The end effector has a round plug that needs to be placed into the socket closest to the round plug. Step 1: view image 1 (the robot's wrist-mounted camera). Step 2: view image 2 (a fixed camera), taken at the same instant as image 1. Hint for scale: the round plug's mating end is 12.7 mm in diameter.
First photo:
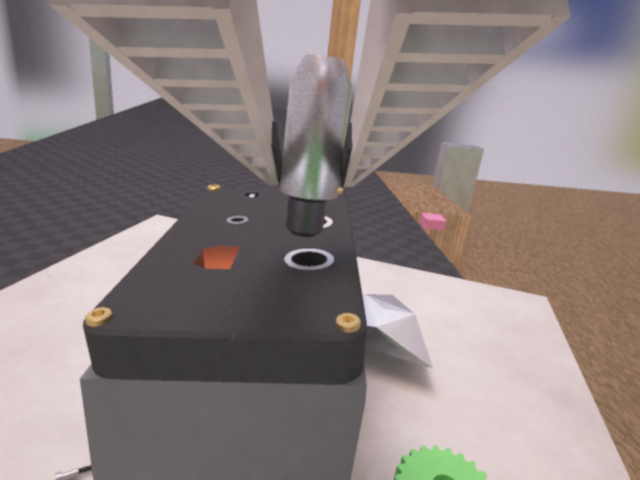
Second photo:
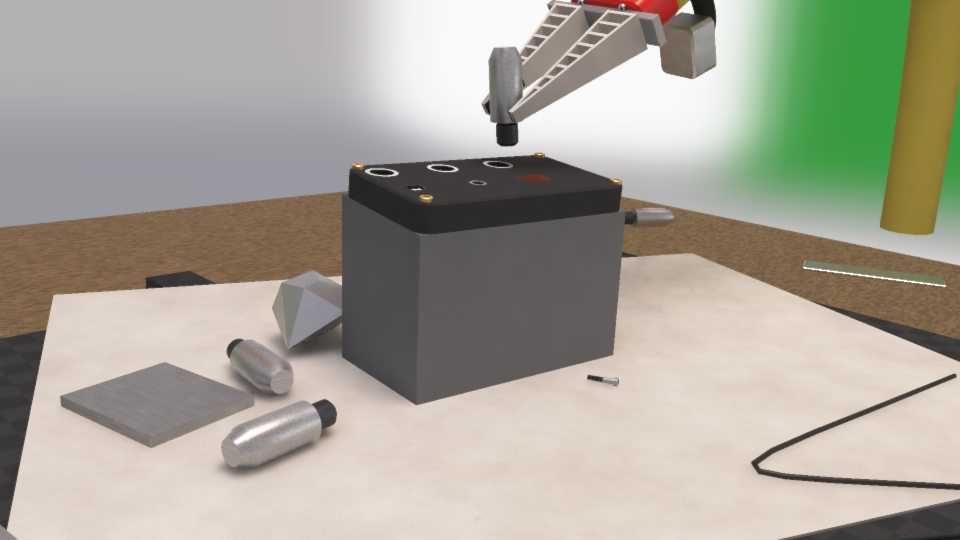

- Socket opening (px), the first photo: (309, 258)
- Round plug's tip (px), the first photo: (303, 233)
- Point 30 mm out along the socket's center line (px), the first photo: (310, 176)
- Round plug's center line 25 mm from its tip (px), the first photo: (312, 159)
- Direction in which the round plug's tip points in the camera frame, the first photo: [-0.12, 0.95, 0.30]
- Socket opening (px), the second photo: (498, 164)
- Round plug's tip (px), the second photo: (507, 145)
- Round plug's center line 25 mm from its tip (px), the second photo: (506, 101)
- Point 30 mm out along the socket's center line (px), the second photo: (503, 112)
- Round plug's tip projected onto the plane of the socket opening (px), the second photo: (505, 164)
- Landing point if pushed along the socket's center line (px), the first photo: (303, 263)

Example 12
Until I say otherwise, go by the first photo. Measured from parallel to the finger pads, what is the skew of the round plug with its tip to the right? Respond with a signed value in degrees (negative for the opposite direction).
-6

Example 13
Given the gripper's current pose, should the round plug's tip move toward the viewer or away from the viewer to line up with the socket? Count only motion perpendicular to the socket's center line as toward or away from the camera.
Away

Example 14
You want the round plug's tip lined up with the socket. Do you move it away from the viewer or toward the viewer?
Away

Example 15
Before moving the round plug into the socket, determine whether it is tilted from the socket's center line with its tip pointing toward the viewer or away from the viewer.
Toward

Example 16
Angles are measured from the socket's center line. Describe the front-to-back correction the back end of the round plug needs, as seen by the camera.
Leaning toward the camera

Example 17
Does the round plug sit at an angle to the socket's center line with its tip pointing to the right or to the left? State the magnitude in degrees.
Left, 6°

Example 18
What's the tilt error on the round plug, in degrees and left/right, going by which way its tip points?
6° left
